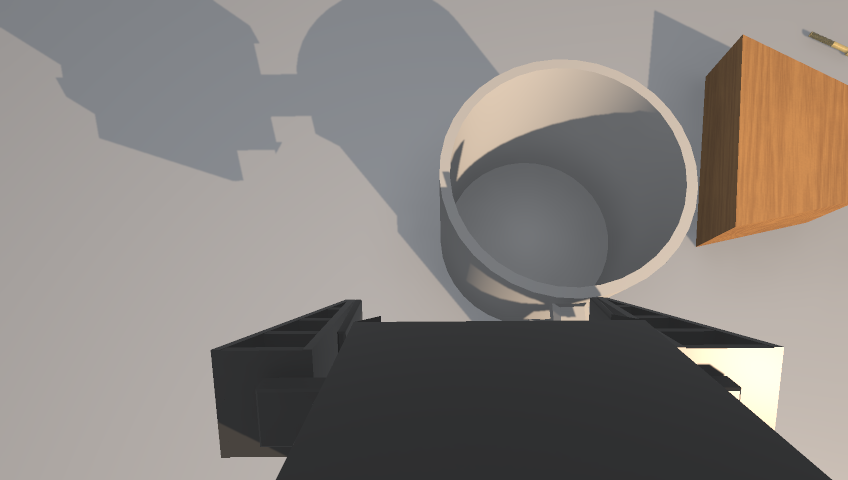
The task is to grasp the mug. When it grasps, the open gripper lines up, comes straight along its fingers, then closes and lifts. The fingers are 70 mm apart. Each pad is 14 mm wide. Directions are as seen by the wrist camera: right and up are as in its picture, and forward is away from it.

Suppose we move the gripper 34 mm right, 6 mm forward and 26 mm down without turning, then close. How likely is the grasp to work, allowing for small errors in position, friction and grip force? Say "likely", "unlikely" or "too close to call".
too close to call
